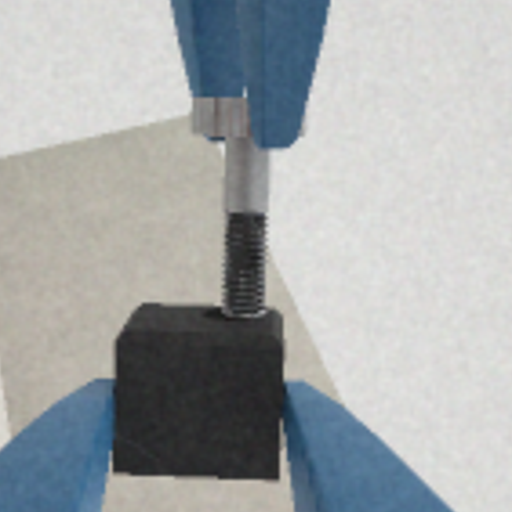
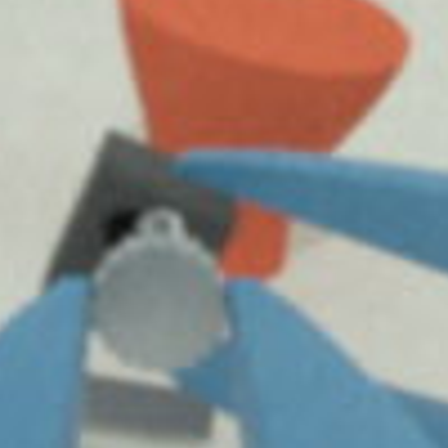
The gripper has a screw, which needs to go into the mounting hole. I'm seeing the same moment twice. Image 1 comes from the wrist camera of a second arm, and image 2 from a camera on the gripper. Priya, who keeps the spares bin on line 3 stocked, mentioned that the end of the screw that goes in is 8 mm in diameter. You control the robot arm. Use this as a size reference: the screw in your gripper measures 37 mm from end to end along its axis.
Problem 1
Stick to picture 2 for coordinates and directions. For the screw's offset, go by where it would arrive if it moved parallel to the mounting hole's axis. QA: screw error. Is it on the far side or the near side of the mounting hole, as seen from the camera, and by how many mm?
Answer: Near side, 1.1 mm

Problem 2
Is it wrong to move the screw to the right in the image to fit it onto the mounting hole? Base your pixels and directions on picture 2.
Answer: Yes

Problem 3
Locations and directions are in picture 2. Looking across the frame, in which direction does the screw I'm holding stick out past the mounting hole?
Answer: To the right.

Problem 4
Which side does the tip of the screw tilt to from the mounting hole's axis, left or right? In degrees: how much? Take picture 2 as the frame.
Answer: right, 1 degree
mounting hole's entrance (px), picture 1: (226, 314)
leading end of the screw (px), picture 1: (243, 313)
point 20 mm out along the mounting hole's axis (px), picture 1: (229, 203)
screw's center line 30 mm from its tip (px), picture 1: (248, 139)
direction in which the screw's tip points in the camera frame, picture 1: [-0.02, 0.97, 0.22]
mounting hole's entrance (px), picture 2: (127, 235)
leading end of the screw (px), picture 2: (161, 232)
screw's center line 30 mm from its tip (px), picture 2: (159, 293)
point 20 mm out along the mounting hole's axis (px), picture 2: (124, 274)
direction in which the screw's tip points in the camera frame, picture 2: [-0.04, -0.29, 0.96]
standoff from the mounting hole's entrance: 1.4 mm
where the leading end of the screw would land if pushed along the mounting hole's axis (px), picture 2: (160, 229)
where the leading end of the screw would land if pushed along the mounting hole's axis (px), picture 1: (243, 320)
